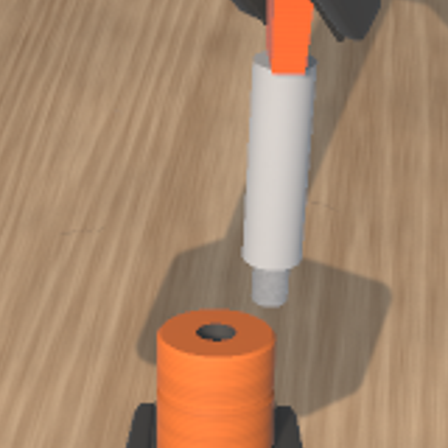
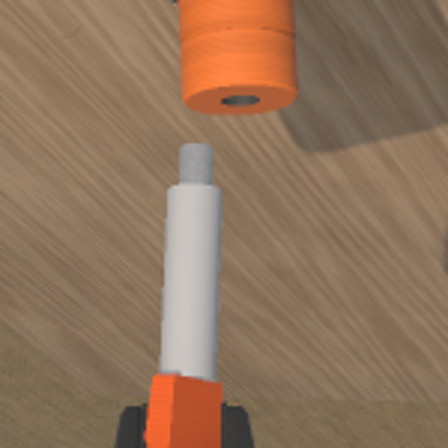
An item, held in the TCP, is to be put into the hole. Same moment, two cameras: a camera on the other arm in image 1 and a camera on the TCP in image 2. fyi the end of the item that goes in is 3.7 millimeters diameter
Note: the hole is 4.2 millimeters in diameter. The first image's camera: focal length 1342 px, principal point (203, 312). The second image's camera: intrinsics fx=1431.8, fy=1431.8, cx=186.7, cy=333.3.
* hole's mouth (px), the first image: (216, 332)
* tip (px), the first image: (269, 298)
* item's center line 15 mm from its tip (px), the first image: (278, 161)
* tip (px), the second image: (197, 148)
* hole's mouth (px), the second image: (240, 100)
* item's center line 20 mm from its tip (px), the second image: (189, 331)
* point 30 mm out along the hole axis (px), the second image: (252, 383)
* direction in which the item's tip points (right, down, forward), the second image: [0.04, -0.98, 0.17]
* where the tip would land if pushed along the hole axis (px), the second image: (195, 109)
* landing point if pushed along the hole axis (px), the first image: (267, 336)
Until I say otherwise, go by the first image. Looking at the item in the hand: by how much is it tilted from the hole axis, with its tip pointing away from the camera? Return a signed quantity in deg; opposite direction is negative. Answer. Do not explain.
5
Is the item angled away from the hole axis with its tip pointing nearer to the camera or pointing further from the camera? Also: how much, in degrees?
5° further
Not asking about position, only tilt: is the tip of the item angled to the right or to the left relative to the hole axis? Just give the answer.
left
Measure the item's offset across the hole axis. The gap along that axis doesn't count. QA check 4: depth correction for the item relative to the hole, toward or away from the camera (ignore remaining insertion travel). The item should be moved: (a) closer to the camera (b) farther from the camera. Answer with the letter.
b
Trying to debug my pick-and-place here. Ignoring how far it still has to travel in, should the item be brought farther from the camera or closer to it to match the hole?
Farther
